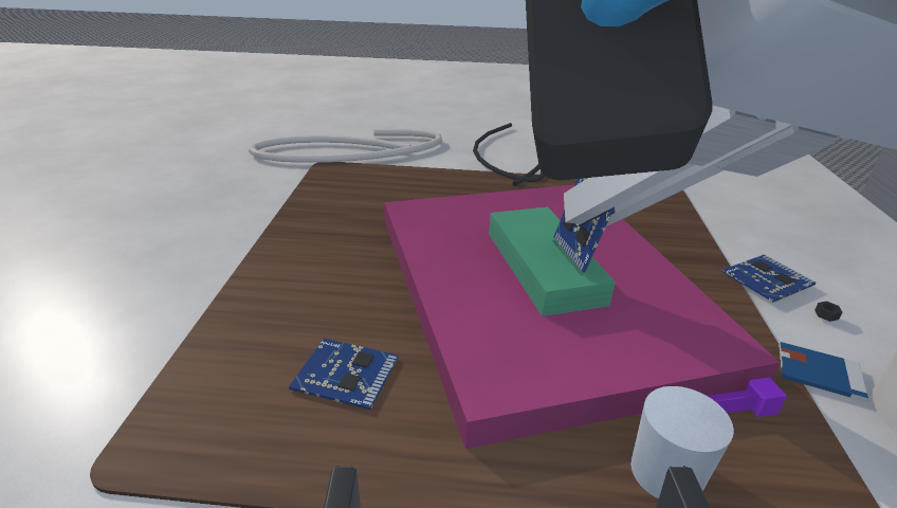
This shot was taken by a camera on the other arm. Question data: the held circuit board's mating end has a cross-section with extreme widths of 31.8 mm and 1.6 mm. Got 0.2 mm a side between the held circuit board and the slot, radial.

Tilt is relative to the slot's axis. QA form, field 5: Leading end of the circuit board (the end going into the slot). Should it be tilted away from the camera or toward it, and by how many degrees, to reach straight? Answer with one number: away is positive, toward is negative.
7°

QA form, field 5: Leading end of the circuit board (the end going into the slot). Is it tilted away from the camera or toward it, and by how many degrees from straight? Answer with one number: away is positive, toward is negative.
-7°

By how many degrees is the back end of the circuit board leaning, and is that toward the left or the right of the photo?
12°, toward the right.

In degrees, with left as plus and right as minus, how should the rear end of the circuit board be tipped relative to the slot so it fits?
+12°

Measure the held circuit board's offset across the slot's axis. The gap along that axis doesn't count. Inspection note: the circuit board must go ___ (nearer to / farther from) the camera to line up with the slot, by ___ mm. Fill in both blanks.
Farther from, 1.8 mm
